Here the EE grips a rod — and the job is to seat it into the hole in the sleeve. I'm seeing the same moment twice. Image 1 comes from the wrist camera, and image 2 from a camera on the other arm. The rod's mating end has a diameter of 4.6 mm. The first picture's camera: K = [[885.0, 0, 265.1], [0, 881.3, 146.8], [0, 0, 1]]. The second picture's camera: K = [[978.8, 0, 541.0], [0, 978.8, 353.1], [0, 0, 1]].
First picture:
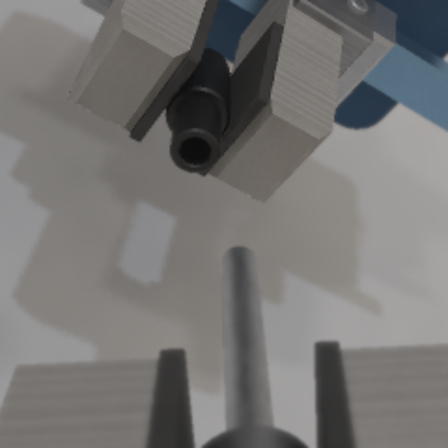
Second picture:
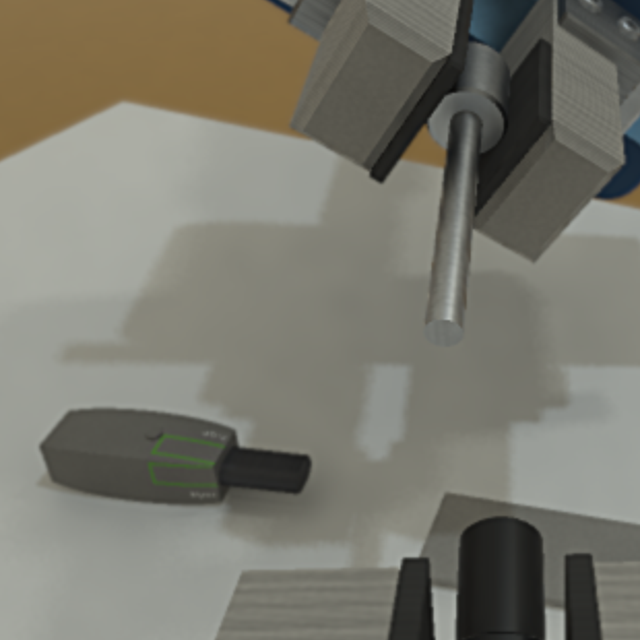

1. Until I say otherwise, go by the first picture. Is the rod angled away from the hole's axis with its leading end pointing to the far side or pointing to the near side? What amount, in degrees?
6.5 degrees to the far side
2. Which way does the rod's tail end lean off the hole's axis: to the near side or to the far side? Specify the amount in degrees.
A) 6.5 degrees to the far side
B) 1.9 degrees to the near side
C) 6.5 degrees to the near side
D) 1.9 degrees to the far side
C
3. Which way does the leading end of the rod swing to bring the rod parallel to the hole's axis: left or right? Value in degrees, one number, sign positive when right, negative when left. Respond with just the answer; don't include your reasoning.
+1.0
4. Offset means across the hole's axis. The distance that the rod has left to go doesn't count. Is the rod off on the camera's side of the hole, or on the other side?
the other side
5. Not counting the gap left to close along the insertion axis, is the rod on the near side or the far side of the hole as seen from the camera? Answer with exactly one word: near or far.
far
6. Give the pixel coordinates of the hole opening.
[195, 152]
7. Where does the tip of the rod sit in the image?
[239, 261]
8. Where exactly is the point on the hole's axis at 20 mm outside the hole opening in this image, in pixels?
[189, 220]
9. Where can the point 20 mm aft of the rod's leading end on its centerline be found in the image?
[244, 349]
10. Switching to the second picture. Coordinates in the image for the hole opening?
[501, 539]
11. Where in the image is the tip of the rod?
[443, 333]
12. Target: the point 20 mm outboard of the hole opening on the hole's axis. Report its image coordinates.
[501, 390]
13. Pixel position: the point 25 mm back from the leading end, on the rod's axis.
[458, 191]
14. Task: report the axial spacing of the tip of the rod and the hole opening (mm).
27.4
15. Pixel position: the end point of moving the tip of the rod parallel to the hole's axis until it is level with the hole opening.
[429, 528]
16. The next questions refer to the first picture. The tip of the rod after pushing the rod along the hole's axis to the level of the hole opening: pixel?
[237, 162]
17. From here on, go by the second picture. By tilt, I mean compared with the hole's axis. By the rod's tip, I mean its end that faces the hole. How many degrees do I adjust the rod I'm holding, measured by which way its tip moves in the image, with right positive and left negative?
1.9°
